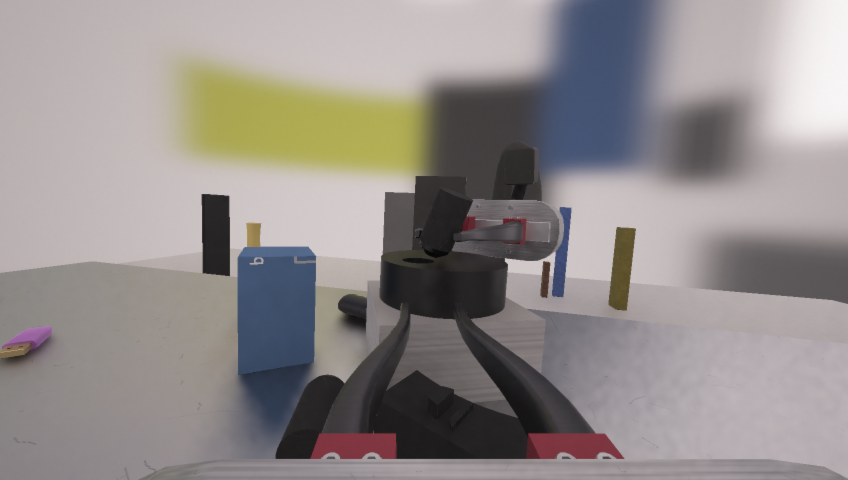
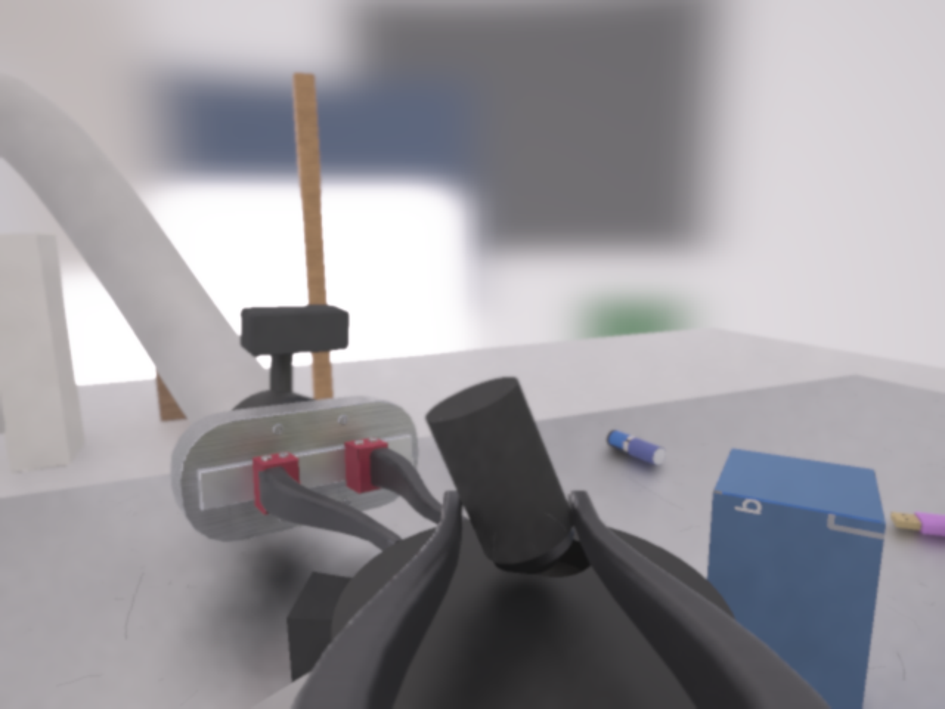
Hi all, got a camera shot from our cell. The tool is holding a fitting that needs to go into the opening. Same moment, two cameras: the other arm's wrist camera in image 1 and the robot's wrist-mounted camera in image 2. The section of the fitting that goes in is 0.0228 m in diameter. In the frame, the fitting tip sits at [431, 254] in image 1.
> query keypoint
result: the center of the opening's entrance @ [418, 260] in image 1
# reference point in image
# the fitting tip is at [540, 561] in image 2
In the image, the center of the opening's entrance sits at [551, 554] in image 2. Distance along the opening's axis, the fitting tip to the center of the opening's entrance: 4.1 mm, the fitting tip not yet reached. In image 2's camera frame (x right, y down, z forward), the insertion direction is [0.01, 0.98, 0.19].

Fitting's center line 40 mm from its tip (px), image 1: [451, 204]
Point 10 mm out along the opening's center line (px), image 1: [418, 246]
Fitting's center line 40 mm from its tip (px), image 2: [483, 426]
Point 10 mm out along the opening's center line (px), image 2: [551, 521]
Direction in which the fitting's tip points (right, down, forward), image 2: [0.38, 0.91, 0.18]
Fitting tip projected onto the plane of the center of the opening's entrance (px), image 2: [540, 575]
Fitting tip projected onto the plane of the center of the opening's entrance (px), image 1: [431, 259]
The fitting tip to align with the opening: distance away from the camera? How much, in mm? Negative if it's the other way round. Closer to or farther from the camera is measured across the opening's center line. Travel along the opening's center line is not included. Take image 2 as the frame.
11.2
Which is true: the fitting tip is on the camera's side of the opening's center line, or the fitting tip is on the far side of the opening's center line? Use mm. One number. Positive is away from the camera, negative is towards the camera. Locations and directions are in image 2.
-11.2
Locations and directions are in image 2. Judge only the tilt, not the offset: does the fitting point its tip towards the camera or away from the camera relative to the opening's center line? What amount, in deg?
Away, 2.9 degrees
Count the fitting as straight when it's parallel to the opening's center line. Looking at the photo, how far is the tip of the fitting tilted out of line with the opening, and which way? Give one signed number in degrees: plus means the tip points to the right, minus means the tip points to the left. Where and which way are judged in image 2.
21.3°
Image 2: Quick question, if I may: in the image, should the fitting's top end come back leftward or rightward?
It should come back 21.3° rightward.
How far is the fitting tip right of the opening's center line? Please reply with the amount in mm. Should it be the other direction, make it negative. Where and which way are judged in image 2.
-2.9
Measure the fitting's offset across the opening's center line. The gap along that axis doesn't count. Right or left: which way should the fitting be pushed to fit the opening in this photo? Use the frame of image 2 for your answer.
It should be pushed to the right.
